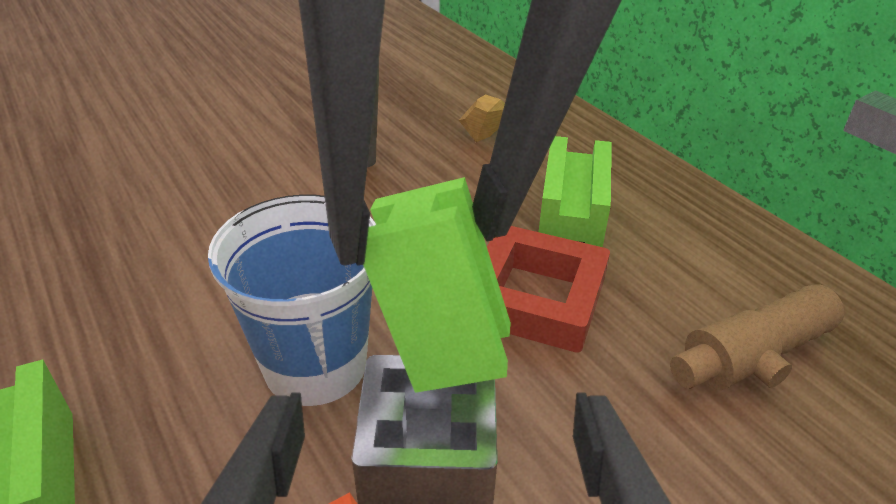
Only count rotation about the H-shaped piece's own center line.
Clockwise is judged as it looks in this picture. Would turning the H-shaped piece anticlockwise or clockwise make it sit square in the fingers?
Anticlockwise

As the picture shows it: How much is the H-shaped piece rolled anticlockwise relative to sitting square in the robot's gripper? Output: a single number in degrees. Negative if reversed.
-32

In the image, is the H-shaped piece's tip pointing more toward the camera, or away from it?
Away

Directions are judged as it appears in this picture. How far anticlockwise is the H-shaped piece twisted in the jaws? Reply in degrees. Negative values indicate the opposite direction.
-32
